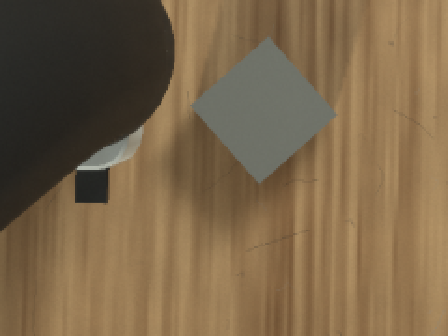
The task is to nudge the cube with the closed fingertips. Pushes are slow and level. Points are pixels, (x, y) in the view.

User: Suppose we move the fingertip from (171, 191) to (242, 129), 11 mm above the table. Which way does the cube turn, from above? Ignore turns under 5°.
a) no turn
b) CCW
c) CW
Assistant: a
